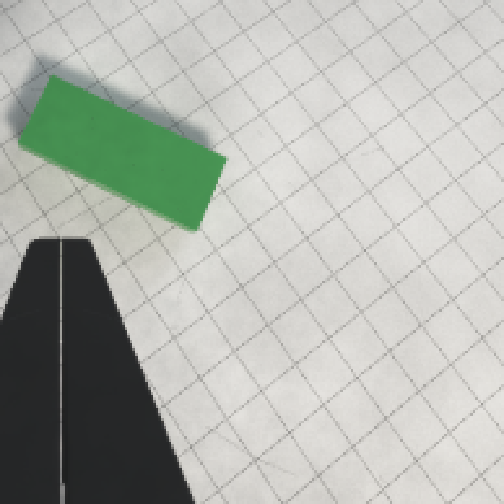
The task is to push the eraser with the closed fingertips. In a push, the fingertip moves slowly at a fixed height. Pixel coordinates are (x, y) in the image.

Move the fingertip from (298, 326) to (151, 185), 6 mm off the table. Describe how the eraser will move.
It slides along with almost no turn.
